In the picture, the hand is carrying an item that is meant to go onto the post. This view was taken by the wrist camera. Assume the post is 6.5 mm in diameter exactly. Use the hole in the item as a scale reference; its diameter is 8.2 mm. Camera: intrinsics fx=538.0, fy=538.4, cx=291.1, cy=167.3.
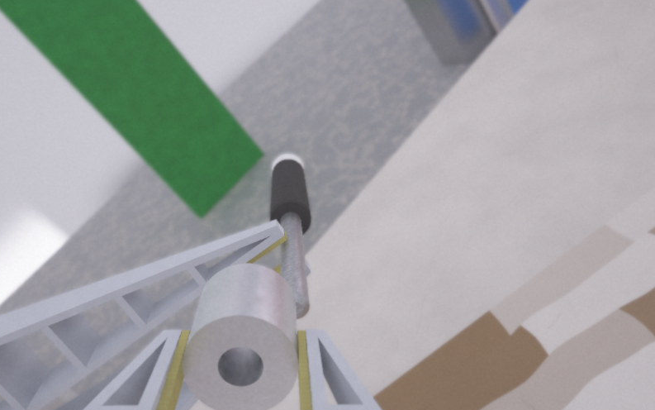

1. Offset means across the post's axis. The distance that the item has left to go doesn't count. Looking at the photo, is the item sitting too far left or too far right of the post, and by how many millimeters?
Too far left, 10.3 mm
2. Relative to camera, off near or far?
Near
